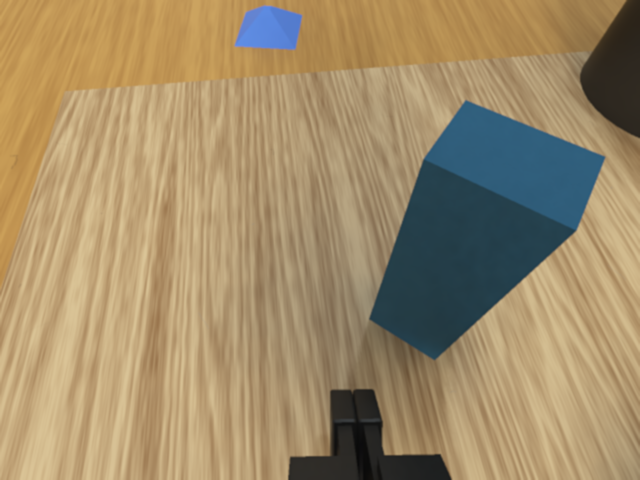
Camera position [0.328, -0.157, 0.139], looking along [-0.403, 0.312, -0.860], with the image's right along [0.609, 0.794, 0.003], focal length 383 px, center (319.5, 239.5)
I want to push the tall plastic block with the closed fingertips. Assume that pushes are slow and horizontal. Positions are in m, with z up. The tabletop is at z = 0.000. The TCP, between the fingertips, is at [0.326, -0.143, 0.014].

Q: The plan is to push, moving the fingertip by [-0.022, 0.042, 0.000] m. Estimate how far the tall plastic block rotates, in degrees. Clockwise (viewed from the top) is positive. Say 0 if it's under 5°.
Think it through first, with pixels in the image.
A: The push goes from [351, 426] to [403, 292].
In the image, it goes mostly up.
The center of mass is at [445, 266]. Projected to the push's height, it's at [421, 305].
The push's line passes left of the center of mass.
Pushing up, left of the center of mass, turns it clockwise.
Answer: 31

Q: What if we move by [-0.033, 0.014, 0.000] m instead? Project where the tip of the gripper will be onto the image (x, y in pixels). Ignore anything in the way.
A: [321, 312]
